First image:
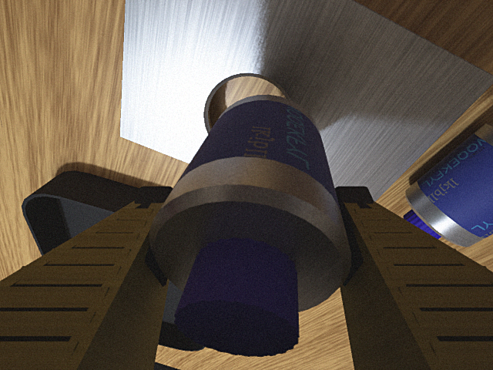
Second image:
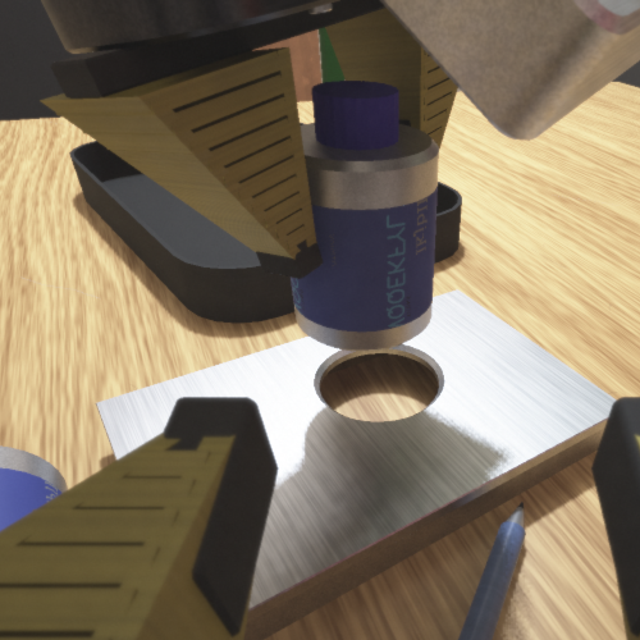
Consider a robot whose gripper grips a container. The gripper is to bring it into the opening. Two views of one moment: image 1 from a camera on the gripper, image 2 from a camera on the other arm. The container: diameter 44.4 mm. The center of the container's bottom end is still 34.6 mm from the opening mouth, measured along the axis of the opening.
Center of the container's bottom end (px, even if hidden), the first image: (265,148)
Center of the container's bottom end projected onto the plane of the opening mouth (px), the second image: (368,397)
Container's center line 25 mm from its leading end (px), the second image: (362,246)
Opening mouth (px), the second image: (379,378)
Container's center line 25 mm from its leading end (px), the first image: (259,185)
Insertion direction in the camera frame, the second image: [-0.04, 0.79, 0.62]
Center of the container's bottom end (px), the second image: (364,316)
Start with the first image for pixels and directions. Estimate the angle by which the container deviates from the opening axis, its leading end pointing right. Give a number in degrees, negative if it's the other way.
0
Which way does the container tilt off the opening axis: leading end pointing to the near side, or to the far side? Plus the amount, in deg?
0°
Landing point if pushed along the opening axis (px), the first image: (270,117)
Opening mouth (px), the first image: (248,122)
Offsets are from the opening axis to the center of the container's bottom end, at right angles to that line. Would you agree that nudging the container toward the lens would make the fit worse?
Yes
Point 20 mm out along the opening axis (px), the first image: (243,139)
